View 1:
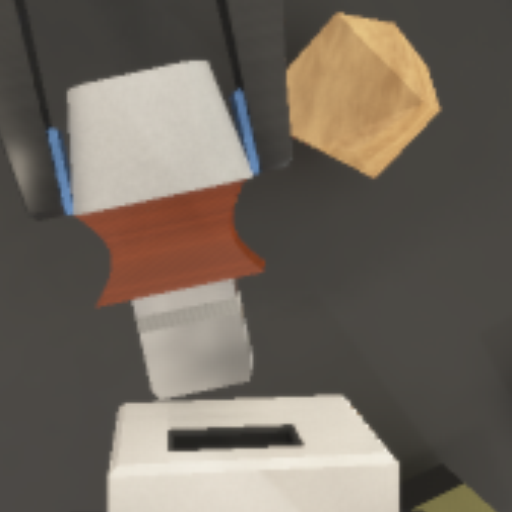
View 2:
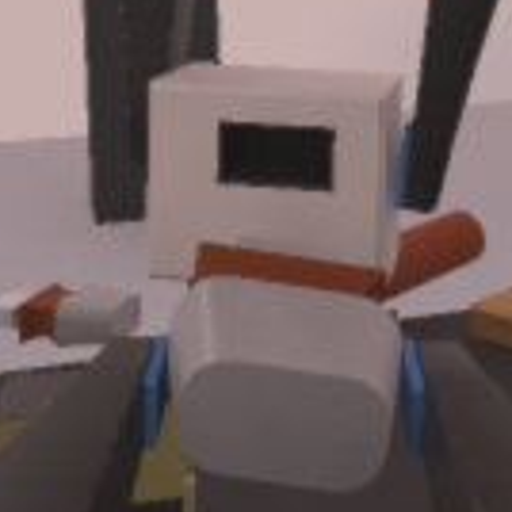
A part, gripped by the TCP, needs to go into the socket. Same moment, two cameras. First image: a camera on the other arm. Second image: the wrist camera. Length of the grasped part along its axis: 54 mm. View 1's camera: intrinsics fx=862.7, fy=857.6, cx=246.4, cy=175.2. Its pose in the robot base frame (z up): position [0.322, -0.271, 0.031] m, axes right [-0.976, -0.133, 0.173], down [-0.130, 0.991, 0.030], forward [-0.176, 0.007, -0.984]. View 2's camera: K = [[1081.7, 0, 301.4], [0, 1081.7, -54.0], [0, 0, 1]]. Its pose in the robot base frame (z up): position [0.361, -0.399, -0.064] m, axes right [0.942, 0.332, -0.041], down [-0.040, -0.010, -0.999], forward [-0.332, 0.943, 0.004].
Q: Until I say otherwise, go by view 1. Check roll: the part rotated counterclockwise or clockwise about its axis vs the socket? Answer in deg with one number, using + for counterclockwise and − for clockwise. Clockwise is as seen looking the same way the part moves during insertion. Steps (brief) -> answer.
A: Across its tip, its midline runs from (163, 394) to (249, 376)
Matched to the socket, that would run from (162, 395) to (249, 374)
So it's rolled about 8° clockwise
=> -8
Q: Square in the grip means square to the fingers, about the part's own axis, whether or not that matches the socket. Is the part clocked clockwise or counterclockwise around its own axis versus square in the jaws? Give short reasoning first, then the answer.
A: Across its tip, its midline runs from (163, 394) to (249, 376)
Square in the fingers, that would run from (162, 395) to (249, 374)
So it's rolled about 8° clockwise
=> clockwise
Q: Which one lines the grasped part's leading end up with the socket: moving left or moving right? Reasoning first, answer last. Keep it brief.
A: Tip at (206, 385), socket at (233, 437)
Gap along the axis ≈ 4.0 mm
Pushed straight in, it lands at (206, 408)
Its miss has a component of 26.7 px left
Scale that way ≈ 6.2 px/mm
Offset = 26.7 / 6.2 = 4.3 mm
=> right
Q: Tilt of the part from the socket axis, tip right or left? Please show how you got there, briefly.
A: Tip at (206, 385)
50 mm back along its center line: (143, 99)
If it were straight, that would be at (203, 93)
The difference has a component of 60.1 px left
At about 5.9 px/mm, that's 60.1 / 5.9 = 10.2 mm
Its back end leans asin(10.2 / 50) = 12° that way, so its tip points right
=> right
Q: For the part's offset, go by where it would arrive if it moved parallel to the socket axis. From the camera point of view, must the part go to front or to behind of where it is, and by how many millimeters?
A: To front, 16.1 mm
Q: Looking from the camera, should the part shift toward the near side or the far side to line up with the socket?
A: Near side
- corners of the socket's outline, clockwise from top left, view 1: (172, 431), (288, 426), (297, 444), (174, 449)
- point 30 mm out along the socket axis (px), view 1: (231, 241)
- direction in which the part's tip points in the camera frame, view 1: [0.21, 0.98, 0.01]
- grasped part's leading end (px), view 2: (286, 263)
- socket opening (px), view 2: (275, 156)
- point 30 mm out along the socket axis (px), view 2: (228, 202)
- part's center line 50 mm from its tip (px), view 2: (283, 409)
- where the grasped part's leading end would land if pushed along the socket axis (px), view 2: (291, 255)
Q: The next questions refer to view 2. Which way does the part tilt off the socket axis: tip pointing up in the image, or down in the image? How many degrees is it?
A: up, 1 degree
